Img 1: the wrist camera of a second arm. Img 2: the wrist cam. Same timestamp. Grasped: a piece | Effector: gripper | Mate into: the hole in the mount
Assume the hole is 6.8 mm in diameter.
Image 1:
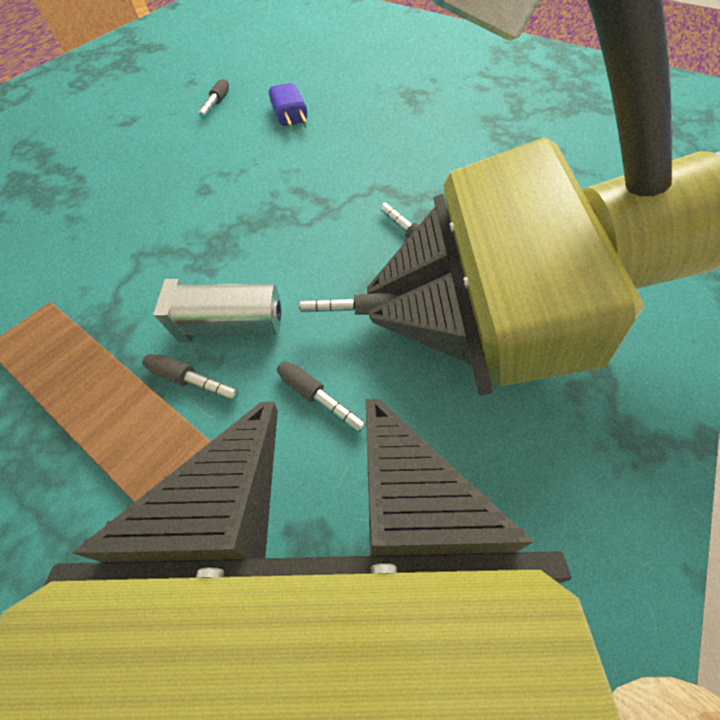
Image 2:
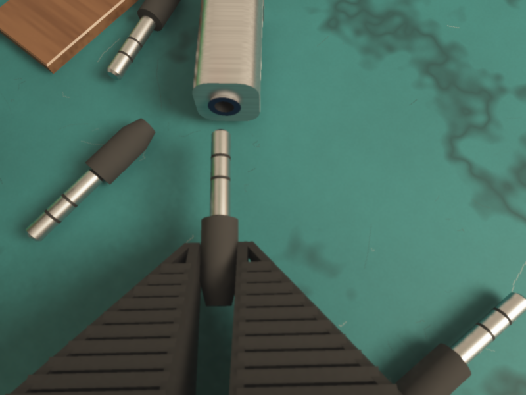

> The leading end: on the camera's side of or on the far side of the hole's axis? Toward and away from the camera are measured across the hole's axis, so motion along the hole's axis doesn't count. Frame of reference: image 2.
camera's side
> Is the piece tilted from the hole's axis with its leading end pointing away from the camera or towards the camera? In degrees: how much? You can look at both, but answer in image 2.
towards, 1 degree
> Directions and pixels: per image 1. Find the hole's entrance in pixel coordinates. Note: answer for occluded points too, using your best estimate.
(278, 310)
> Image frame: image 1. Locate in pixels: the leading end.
(299, 306)
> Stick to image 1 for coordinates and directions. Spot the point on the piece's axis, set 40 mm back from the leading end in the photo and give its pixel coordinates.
(372, 304)
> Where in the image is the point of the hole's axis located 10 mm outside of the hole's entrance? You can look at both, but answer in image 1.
(297, 310)
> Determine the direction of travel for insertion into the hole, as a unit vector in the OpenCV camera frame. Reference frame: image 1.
[-1.00, 0.01, 0.00]
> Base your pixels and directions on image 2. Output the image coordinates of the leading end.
(221, 132)
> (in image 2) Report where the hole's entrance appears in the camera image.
(224, 106)
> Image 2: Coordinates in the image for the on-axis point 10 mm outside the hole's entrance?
(222, 132)
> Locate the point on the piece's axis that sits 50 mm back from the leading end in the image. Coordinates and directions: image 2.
(219, 287)
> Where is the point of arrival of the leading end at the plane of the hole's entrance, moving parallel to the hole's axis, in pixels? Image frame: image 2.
(223, 101)
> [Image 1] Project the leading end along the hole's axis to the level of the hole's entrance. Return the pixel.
(277, 306)
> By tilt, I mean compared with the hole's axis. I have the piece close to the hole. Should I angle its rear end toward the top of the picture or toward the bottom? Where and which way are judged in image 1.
Bottom
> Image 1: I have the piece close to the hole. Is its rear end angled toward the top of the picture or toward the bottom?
Top
